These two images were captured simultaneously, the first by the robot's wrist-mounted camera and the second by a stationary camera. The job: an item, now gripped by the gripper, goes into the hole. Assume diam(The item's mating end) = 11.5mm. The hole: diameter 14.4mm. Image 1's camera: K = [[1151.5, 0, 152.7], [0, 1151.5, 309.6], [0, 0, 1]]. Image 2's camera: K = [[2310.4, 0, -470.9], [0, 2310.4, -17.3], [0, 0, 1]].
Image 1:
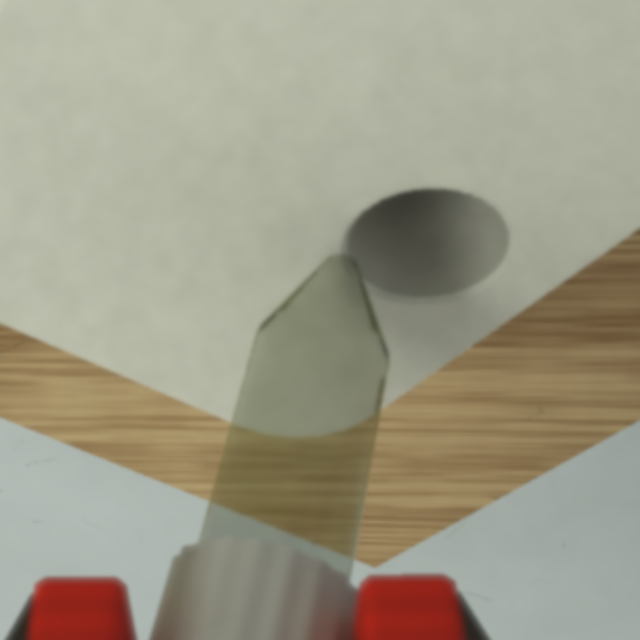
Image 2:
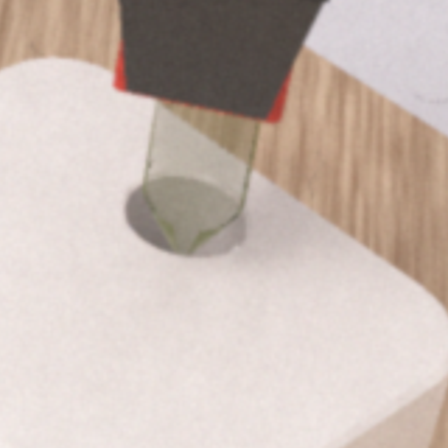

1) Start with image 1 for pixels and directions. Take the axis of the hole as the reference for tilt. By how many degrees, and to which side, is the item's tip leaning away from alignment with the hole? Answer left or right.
9 degrees, right

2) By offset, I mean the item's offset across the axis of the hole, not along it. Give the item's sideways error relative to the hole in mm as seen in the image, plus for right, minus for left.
-7.7 mm

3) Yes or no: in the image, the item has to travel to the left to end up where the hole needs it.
No
